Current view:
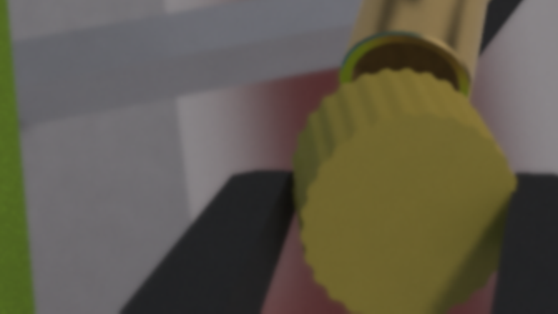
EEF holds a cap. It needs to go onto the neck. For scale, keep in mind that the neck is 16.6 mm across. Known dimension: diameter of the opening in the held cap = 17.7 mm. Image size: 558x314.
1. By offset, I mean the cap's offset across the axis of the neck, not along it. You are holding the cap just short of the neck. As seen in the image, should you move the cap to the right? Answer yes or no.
No
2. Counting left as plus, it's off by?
-1 mm
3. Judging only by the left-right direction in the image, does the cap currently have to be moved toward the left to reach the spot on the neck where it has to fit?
Yes
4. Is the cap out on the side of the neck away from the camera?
Yes
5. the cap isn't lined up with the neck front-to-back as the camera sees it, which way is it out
back, away from the camera
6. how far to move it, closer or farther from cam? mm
closer, 2 mm
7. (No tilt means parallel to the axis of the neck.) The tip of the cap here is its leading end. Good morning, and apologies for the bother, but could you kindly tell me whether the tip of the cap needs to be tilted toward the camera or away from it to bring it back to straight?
Toward
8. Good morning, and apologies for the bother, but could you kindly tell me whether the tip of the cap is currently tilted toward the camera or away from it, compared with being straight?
Away
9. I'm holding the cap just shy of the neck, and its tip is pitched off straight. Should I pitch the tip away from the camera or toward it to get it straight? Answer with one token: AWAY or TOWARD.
TOWARD
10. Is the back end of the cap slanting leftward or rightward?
It slants rightward.
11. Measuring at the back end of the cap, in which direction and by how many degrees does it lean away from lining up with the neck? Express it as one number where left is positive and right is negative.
-12°
